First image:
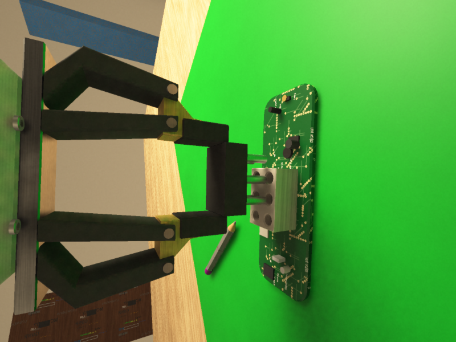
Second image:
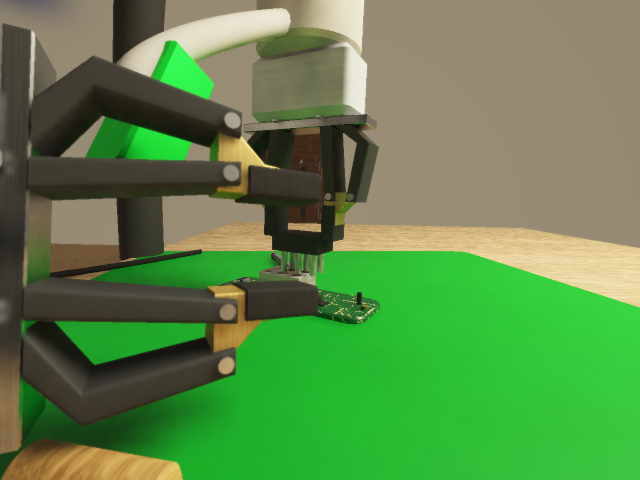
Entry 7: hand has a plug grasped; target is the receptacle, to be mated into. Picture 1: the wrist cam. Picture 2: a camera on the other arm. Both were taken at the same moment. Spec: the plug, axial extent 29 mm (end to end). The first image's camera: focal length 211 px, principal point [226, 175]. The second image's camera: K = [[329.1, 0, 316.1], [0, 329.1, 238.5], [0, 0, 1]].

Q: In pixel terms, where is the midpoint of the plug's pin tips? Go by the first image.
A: [258, 179]
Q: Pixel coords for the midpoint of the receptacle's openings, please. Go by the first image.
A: [261, 197]
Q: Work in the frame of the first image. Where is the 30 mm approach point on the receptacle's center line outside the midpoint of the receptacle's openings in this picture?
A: [216, 199]
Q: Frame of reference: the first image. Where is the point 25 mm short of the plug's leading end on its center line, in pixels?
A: [221, 178]
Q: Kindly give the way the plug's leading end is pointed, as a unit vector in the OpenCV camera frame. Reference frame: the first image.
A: [0.89, 0.03, 0.45]
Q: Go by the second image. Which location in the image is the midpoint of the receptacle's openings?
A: [287, 271]
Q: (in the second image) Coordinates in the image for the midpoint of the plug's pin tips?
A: [301, 271]
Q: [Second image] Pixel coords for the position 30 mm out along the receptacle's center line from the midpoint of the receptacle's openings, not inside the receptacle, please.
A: [287, 231]
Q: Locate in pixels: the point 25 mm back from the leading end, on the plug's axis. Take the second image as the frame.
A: [303, 238]
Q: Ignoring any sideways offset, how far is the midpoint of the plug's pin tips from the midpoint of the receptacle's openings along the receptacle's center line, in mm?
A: 0 mm
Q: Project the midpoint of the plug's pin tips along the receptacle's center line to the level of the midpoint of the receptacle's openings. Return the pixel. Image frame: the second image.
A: [301, 272]
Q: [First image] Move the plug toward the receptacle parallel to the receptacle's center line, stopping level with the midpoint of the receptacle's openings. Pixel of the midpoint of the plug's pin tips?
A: [258, 179]
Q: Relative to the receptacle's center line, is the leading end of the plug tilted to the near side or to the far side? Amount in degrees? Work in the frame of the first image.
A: near side, 1°
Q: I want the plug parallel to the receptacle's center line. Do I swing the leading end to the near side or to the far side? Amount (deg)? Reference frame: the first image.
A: far side, 1°
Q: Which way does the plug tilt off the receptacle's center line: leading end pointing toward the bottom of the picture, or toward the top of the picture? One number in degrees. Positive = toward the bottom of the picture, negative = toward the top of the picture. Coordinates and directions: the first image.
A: 1
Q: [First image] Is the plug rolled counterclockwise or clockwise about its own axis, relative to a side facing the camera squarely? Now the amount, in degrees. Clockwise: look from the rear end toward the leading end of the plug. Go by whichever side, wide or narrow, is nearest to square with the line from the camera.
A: 0°
